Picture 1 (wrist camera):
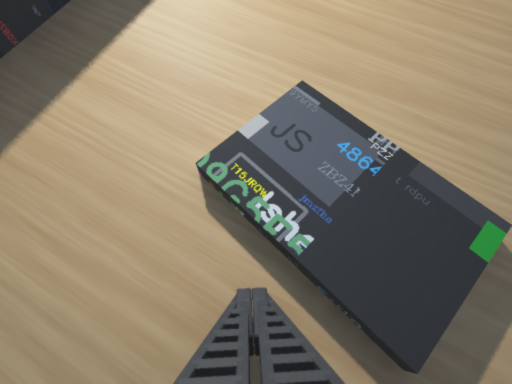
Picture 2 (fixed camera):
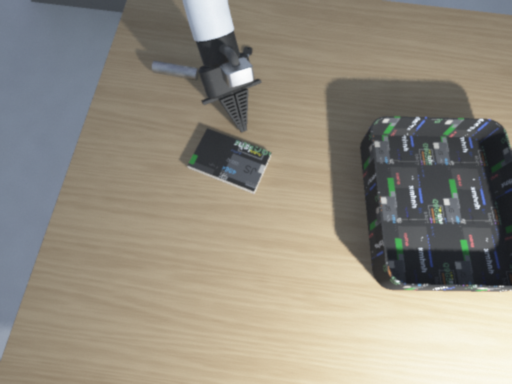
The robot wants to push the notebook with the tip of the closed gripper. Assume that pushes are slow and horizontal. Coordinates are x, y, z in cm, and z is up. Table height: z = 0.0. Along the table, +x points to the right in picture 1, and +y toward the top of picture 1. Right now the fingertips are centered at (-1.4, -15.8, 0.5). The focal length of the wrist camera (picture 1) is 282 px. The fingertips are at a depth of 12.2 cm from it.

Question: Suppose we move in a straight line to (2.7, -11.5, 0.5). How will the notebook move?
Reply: It slides along with almost no turn.
